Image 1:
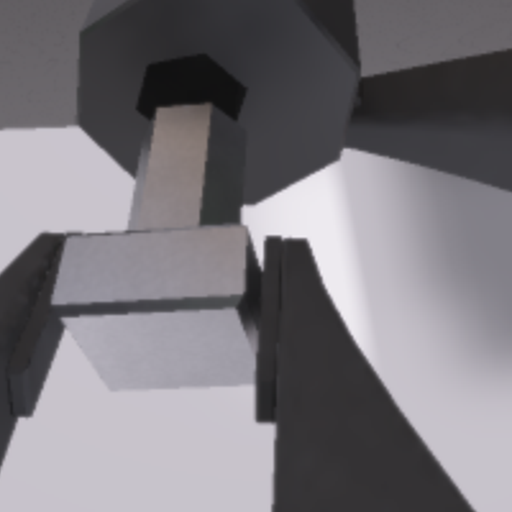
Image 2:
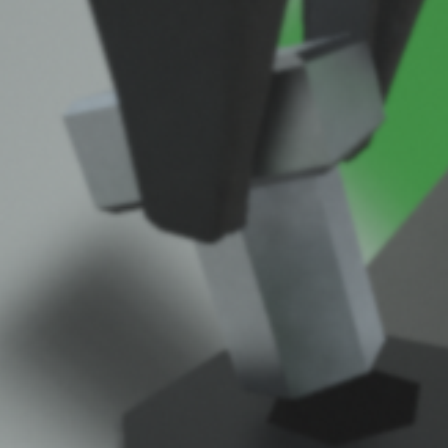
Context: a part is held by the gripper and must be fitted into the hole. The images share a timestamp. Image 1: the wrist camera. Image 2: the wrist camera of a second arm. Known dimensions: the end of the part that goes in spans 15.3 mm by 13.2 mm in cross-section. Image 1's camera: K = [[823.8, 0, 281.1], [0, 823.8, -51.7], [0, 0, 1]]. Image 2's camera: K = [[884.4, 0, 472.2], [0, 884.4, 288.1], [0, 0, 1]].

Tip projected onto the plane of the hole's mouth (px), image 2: [318, 402]
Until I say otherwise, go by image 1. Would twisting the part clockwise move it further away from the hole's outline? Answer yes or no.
Yes
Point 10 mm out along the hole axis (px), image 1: [182, 145]
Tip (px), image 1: [195, 132]
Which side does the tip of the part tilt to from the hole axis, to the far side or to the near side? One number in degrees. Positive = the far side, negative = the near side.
-13
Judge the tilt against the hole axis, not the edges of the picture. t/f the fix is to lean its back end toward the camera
true
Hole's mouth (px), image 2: [346, 401]
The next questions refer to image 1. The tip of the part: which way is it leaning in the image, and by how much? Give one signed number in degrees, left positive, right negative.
3°
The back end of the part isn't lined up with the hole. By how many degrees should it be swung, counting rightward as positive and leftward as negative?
-3°
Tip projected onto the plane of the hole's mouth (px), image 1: [198, 114]
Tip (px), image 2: [316, 367]
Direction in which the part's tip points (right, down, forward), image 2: [0.21, 0.92, 0.32]
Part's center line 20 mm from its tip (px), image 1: [179, 263]
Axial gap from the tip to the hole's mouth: 4.1 mm
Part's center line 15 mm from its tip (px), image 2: [275, 229]
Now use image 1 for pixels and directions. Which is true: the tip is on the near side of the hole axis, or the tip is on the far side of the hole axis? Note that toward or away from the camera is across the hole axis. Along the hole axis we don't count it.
Far side
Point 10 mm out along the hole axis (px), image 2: [342, 314]
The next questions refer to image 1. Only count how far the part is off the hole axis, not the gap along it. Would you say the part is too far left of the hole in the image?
No
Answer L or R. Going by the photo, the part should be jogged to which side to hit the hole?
L
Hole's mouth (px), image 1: [191, 99]
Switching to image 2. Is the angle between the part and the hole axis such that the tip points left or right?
Right
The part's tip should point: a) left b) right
a
